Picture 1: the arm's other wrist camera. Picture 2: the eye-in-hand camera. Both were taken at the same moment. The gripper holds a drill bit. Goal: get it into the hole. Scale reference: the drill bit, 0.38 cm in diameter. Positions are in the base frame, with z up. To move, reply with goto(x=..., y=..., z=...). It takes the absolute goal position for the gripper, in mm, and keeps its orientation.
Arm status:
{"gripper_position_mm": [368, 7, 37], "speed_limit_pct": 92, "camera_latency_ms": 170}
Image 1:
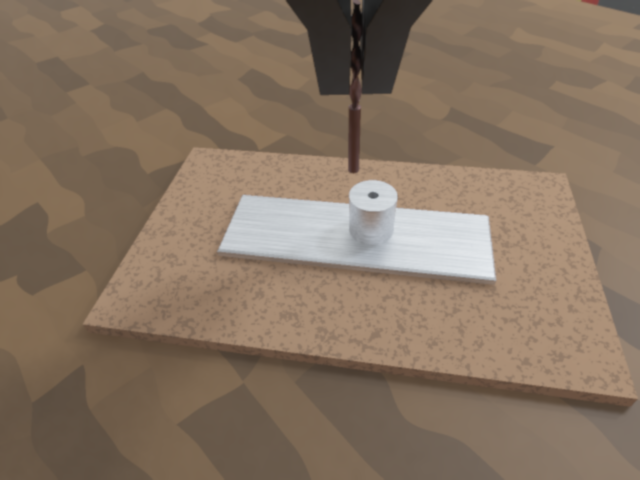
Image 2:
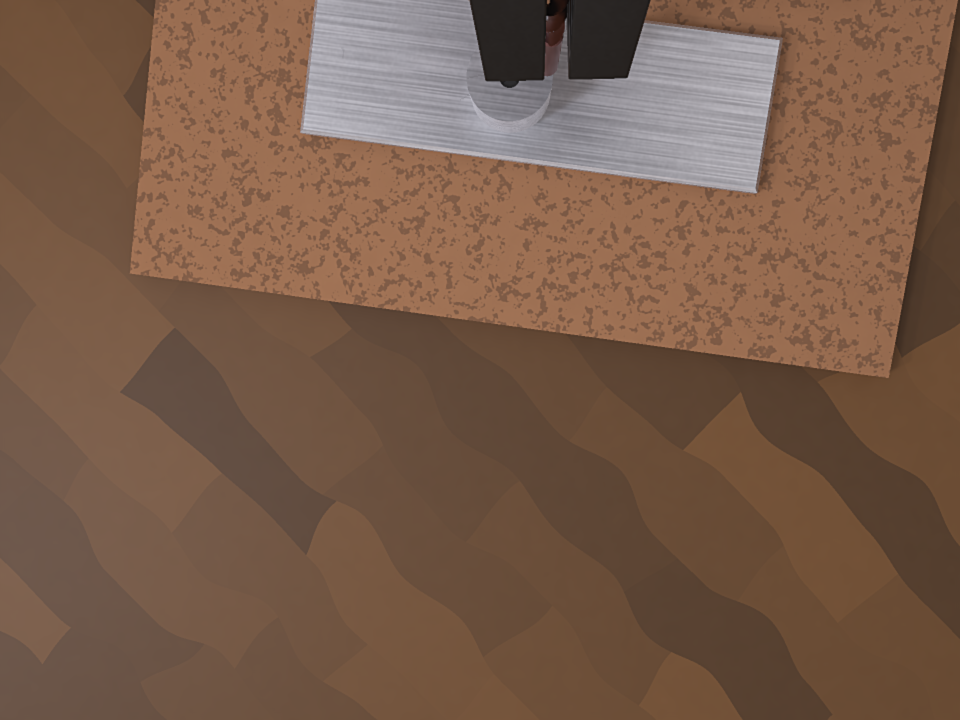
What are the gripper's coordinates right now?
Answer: [368, 7, 37]
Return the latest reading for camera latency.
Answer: 170 ms
